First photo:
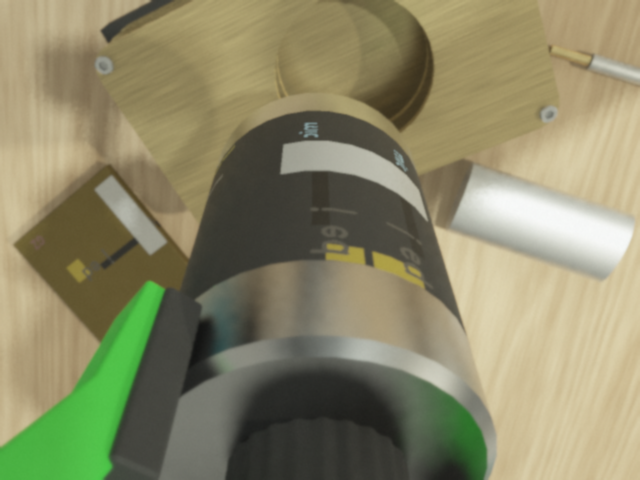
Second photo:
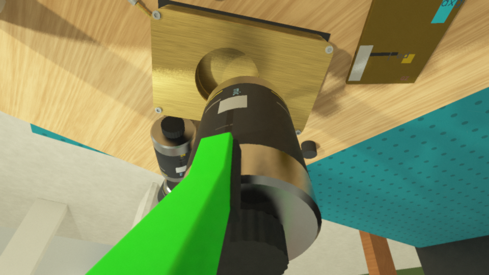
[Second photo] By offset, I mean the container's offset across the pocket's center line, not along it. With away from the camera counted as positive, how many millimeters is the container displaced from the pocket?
-2.1 mm
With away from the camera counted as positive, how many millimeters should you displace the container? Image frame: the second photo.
2.1 mm
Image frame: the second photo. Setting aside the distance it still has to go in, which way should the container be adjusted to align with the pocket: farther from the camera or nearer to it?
Farther
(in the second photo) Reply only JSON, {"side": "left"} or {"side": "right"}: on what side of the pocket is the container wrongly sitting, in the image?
{"side": "right"}
